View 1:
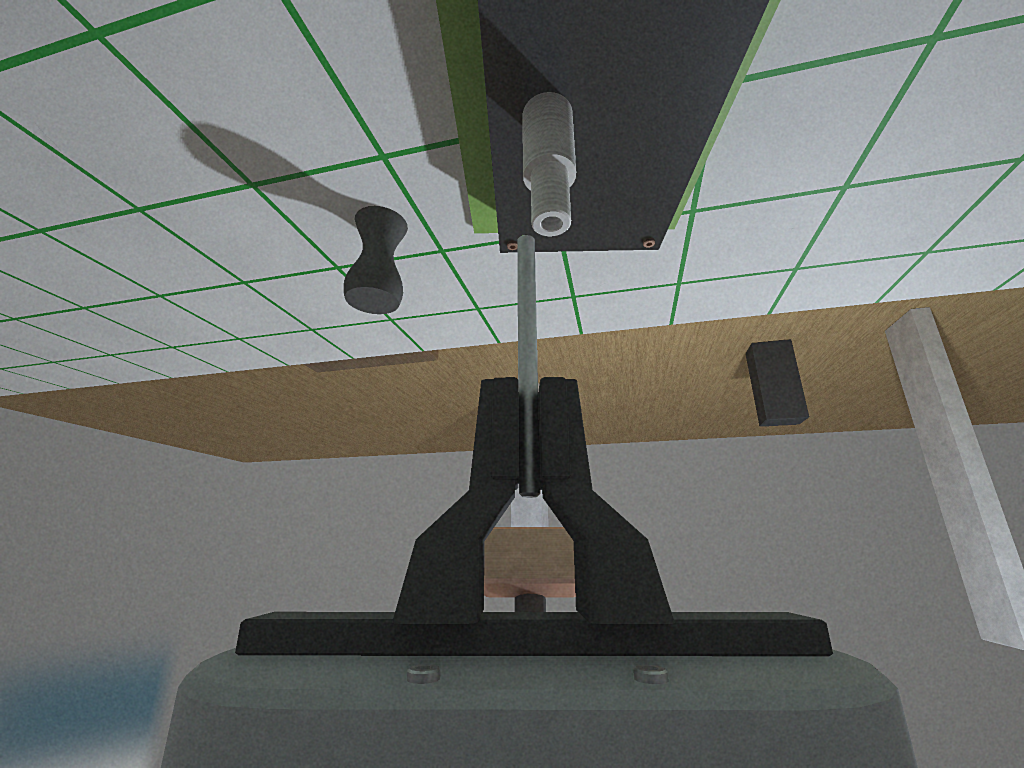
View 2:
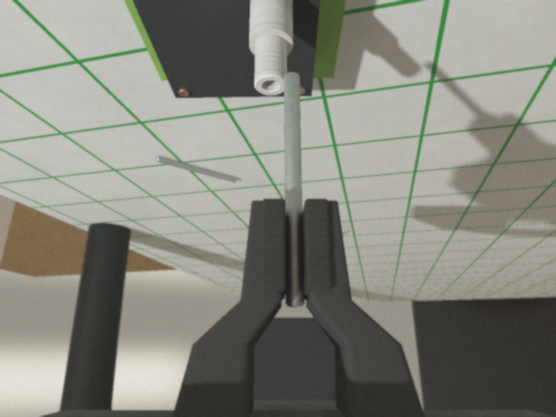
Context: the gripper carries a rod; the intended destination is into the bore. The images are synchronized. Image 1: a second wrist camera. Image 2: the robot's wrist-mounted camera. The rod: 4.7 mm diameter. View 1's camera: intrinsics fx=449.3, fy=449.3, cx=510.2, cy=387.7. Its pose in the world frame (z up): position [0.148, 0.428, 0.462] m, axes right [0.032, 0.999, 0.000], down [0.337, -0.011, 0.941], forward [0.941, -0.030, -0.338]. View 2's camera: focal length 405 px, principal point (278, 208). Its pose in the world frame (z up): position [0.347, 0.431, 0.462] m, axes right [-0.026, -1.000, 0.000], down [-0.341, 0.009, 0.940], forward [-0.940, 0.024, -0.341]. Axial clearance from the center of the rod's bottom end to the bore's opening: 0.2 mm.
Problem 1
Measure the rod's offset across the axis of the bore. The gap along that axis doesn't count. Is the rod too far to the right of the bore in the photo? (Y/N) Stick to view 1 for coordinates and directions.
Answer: N
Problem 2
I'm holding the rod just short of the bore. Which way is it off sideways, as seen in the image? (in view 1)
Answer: Left.
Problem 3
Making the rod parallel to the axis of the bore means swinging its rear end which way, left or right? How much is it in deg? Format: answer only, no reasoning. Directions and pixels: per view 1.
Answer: 0 degrees
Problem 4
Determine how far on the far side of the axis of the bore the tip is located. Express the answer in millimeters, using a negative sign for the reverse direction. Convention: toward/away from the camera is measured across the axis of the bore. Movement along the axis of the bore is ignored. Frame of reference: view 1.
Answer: 4.9
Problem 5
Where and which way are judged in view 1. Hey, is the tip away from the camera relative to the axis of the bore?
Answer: yes
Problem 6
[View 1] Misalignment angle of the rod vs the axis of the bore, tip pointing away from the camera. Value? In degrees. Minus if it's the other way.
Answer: 0
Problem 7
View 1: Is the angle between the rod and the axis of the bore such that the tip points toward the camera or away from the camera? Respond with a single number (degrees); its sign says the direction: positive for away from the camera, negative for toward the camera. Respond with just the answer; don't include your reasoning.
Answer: 0
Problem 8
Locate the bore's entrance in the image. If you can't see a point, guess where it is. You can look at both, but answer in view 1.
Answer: (551, 224)
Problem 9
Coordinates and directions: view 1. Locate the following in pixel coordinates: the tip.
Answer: (526, 238)
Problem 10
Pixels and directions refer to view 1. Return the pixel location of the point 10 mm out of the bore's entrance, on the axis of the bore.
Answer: (552, 257)
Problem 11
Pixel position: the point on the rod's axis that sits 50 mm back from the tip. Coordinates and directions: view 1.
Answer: (528, 420)
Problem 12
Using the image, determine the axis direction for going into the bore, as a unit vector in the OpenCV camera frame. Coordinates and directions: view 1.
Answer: [0.00, -0.94, 0.34]
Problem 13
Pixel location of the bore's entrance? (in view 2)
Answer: (270, 86)
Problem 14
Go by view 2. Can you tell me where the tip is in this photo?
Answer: (291, 75)
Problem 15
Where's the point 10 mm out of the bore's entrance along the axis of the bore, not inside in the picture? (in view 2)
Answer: (270, 114)
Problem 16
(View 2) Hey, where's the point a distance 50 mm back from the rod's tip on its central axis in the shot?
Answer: (294, 238)
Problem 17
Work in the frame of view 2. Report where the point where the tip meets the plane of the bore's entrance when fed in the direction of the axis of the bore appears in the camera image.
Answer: (291, 75)
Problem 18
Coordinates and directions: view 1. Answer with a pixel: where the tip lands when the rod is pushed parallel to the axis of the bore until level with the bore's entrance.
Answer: (526, 238)
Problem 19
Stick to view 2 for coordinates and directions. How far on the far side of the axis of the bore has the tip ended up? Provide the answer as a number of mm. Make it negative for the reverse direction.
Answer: -5.3
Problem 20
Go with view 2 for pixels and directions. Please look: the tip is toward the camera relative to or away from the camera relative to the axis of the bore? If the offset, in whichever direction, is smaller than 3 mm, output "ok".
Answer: toward
